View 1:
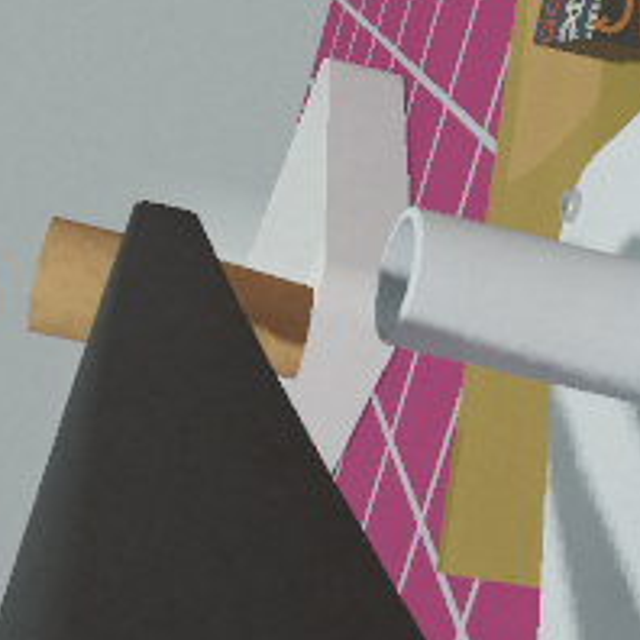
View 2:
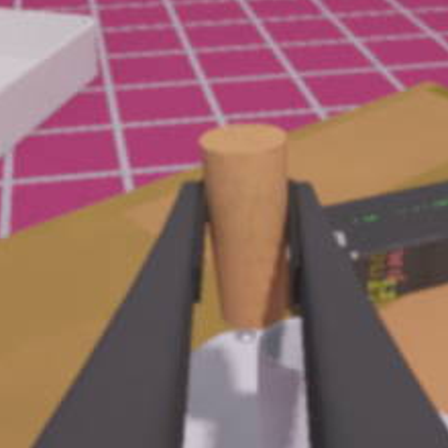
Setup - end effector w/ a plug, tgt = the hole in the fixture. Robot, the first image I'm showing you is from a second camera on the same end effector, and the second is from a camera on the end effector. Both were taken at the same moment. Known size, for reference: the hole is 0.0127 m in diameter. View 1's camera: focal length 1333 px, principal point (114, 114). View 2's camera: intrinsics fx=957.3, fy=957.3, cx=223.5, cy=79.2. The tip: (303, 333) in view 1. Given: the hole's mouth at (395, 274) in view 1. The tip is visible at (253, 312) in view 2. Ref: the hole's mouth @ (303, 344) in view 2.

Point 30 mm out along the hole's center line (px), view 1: (125, 210)
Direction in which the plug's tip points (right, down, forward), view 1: [0.97, 0.21, -0.08]
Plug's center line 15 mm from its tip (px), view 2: (248, 225)
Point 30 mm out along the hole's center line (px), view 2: (308, 180)
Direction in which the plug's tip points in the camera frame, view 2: [0.06, 0.96, 0.28]
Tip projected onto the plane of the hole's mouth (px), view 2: (253, 354)
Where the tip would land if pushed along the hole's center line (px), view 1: (375, 349)
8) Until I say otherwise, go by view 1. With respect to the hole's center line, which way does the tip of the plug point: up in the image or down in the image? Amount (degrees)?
1 deg up
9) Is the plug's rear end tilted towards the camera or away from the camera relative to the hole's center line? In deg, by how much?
6 deg away
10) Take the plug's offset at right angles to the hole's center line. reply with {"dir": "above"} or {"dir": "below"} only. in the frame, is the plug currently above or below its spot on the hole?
{"dir": "below"}
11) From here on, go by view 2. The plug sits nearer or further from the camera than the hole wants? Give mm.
Nearer, 3.0 mm.
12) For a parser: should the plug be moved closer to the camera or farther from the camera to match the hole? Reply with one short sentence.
It should be moved farther from the camera.
